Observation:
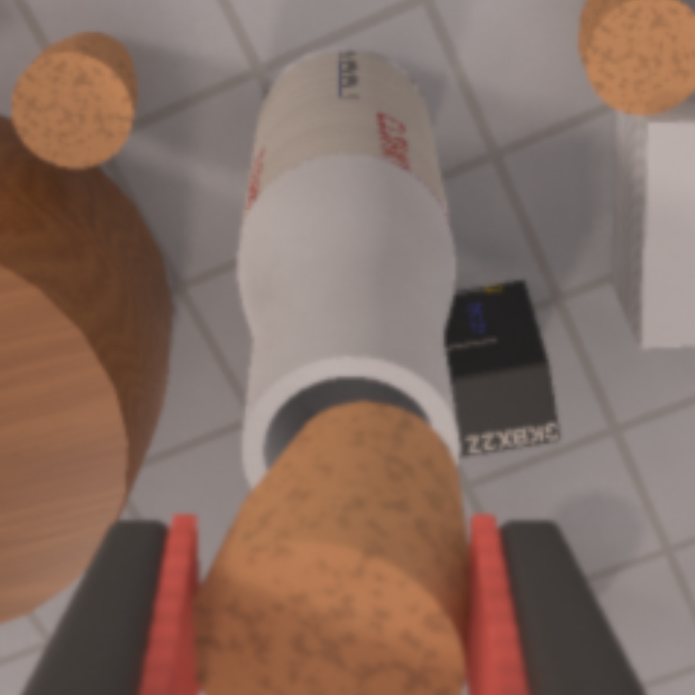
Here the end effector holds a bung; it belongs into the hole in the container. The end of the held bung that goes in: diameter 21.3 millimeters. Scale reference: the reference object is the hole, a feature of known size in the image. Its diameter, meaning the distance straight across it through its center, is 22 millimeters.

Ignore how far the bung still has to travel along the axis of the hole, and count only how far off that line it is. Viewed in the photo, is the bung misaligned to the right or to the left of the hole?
Right
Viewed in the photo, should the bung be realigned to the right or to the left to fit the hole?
Left
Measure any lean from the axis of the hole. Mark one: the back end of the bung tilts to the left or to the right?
left
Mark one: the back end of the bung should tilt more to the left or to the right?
right
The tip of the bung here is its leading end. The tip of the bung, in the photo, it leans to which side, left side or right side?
right
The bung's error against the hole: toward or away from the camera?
Toward
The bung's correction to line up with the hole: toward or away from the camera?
Away
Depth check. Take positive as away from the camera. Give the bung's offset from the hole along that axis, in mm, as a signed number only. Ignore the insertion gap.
-20
